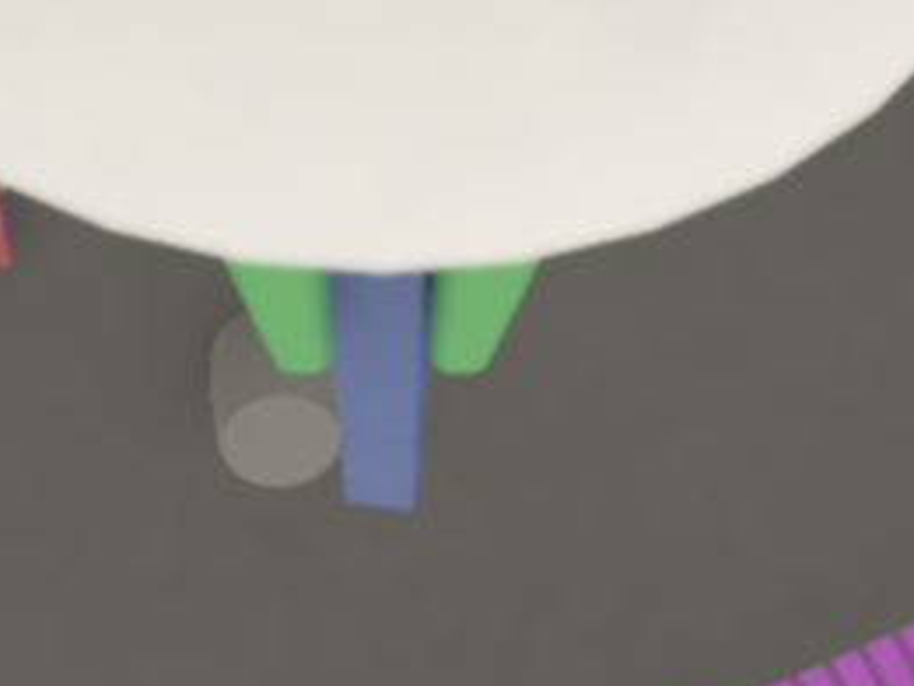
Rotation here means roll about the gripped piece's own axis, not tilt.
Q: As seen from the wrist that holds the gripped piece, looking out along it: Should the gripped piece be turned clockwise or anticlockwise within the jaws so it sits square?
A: Anticlockwise
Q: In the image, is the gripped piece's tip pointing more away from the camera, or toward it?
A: Away
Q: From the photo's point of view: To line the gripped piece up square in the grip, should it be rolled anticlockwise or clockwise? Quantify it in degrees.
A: 9° anticlockwise
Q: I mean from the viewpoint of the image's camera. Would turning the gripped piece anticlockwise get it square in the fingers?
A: Yes
